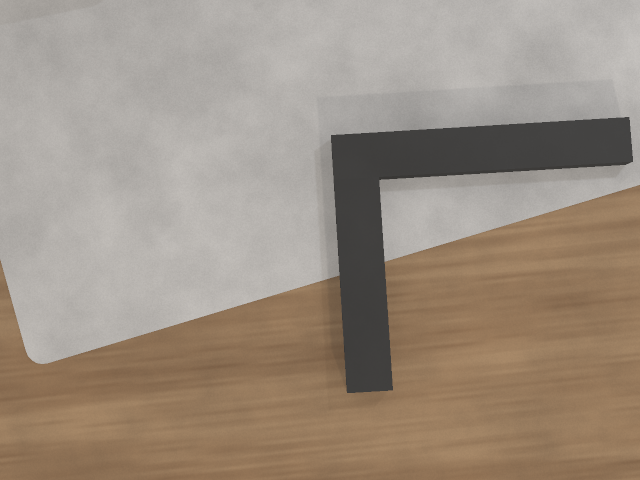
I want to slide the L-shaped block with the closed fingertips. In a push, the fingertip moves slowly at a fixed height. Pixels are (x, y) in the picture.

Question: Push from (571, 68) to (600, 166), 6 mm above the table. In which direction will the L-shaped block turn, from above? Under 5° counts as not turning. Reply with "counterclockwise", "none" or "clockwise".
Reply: clockwise
